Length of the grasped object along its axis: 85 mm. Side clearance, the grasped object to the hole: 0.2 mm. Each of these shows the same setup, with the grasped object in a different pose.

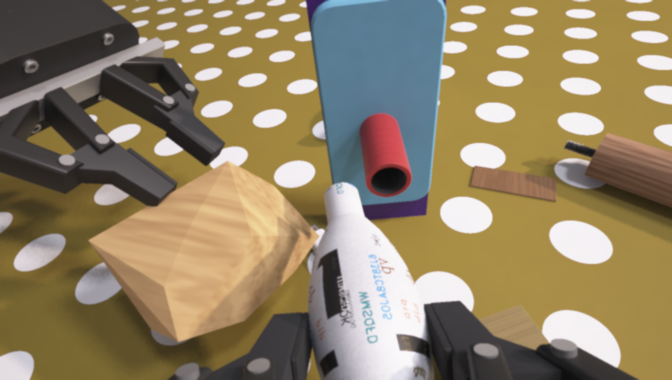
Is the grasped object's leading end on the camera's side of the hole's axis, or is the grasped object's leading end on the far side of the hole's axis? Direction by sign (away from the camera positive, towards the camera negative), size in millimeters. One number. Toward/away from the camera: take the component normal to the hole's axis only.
4

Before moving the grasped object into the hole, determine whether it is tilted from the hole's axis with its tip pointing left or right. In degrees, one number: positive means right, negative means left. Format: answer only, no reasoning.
-6
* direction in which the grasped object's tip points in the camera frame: [-0.13, -0.66, 0.74]

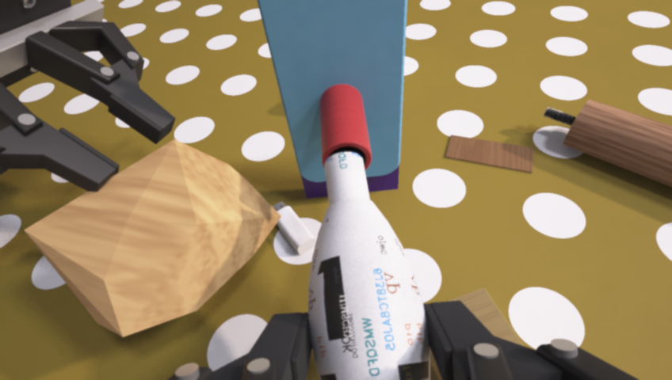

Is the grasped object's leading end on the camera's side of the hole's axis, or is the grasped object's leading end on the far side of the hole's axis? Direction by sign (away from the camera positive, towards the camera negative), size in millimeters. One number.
-1

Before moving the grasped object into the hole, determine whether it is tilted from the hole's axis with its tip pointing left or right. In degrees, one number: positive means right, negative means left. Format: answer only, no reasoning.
-3
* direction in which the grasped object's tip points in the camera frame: [-0.12, -0.89, 0.44]

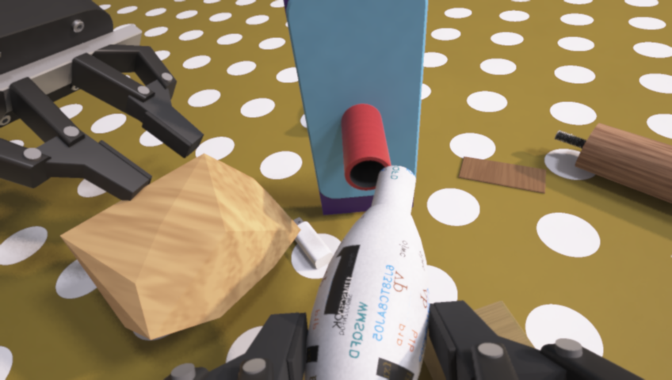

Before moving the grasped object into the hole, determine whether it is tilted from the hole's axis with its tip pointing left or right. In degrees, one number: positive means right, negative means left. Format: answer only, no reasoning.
17
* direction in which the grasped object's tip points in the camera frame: [0.24, -0.79, 0.57]

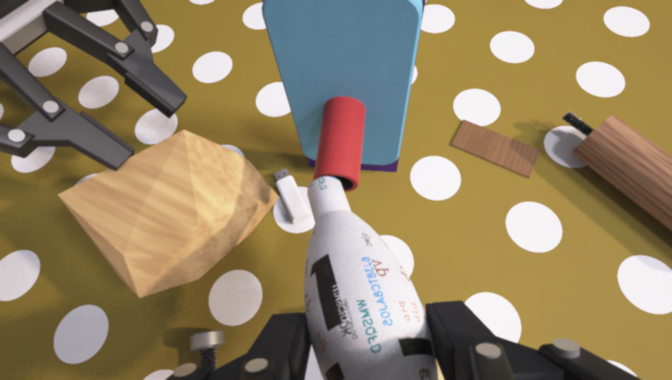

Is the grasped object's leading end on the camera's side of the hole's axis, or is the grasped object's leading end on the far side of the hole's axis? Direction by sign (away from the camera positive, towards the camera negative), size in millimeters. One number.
-1

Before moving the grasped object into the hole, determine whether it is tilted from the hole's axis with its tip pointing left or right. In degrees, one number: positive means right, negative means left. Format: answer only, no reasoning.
-19
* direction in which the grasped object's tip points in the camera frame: [-0.24, -0.71, 0.66]

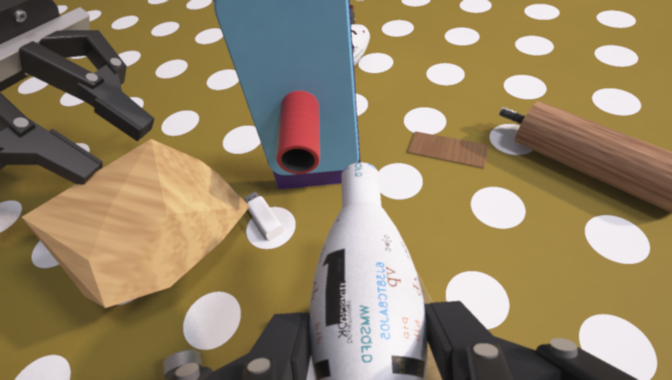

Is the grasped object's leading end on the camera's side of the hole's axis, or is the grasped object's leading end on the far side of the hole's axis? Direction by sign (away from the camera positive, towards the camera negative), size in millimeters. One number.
-8

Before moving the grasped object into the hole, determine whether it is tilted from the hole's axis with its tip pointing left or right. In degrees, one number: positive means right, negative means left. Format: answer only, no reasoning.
2
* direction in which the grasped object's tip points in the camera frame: [0.00, -0.81, 0.58]

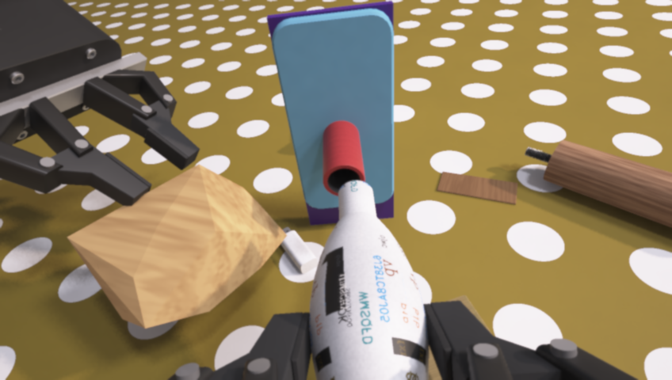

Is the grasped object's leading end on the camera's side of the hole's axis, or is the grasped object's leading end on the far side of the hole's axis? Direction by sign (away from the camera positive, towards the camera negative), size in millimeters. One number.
-2

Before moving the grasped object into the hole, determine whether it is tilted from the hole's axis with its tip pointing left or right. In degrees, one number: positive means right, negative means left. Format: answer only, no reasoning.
0
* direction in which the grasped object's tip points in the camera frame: [-0.02, -0.68, 0.74]
